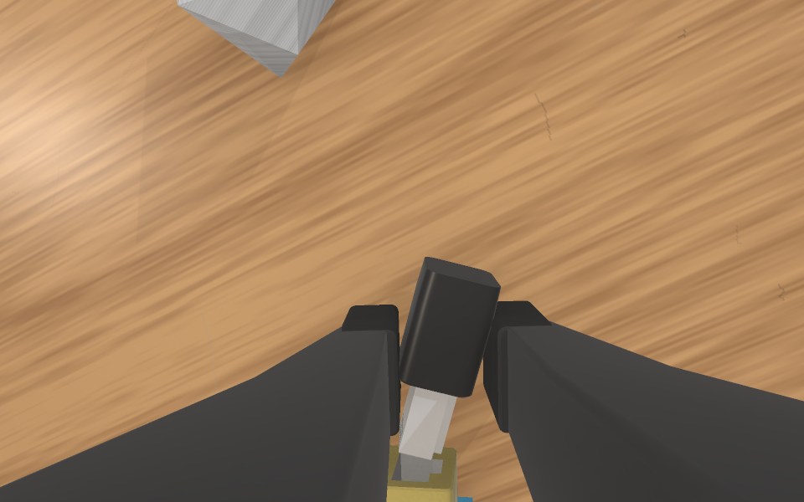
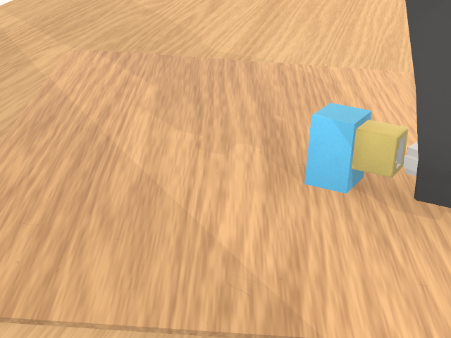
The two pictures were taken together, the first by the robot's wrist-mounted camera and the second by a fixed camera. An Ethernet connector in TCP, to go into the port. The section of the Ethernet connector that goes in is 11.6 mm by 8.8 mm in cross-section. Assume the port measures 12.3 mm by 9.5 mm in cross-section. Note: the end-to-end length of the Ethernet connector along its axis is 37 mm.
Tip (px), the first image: [414, 442]
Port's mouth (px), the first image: [413, 465]
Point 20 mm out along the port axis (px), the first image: [410, 371]
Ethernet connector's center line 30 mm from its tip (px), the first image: [451, 305]
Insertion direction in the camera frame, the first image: [0.03, 0.99, 0.12]
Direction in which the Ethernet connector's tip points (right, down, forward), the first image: [-0.24, 0.96, 0.15]
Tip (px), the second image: [410, 157]
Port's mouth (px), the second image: [400, 152]
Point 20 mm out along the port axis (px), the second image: [449, 162]
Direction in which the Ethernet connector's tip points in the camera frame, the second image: [-0.75, -0.28, 0.60]
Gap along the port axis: 4.4 mm
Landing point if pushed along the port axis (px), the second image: [400, 155]
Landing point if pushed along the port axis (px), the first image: [414, 462]

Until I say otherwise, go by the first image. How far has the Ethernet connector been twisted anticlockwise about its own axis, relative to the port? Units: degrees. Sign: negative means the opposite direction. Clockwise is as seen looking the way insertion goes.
8

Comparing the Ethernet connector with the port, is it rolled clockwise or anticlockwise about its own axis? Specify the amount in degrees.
Anticlockwise, 8 deg

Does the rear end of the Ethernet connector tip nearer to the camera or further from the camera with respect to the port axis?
Nearer

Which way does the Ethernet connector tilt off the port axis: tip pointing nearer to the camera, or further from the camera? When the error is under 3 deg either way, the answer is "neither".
neither

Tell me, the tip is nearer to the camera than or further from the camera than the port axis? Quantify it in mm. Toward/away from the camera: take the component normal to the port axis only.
Further, 1.1 mm

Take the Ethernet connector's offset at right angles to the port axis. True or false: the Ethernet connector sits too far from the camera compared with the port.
True

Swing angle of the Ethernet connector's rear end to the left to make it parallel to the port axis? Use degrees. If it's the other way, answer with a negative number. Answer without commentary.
16

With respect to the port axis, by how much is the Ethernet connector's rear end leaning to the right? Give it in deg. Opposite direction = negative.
16
